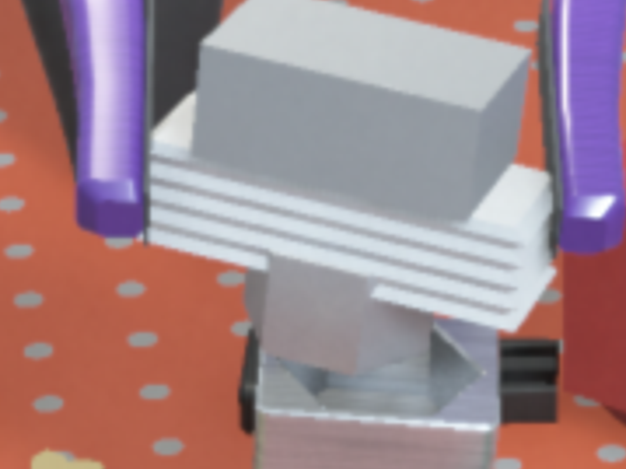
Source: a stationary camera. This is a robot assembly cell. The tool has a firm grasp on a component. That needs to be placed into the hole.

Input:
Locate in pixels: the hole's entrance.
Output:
(380,364)

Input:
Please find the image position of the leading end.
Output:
(334,332)

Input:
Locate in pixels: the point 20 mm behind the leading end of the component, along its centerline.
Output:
(352,186)

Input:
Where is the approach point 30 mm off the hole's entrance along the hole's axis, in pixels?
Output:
(398,151)

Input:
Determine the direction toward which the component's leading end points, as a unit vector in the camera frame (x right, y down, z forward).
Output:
[-0.17, 0.87, 0.46]

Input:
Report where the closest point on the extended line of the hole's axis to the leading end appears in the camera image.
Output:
(383,332)

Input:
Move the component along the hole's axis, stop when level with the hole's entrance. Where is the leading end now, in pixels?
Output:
(332,364)

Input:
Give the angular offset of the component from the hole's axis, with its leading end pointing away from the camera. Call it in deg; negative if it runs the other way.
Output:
-4.2

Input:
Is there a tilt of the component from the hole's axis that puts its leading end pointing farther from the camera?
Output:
no

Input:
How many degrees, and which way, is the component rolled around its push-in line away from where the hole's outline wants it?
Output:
16.8° clockwise.

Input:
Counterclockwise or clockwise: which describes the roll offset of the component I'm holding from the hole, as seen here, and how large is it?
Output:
Clockwise, 16.8°.

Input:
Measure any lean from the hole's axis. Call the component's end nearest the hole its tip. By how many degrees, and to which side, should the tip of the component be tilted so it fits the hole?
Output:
2.1° to the right

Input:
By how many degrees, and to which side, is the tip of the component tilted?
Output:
2.1° to the left

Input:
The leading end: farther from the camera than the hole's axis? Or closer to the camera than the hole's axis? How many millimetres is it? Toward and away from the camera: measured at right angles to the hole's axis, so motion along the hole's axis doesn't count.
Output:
1.1 mm closer
